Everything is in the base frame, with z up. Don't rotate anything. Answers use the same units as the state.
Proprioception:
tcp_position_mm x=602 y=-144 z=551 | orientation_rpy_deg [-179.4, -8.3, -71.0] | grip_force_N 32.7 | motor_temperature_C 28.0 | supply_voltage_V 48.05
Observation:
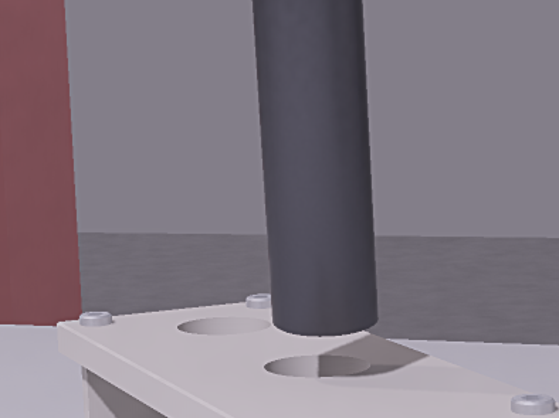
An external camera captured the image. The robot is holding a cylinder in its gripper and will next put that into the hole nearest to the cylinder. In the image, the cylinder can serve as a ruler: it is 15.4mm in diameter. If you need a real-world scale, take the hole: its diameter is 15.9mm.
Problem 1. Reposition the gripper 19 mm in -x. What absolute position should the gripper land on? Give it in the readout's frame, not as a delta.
x=583 y=-144 z=551

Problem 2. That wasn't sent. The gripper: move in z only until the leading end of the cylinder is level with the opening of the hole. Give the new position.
x=602 y=-144 z=542
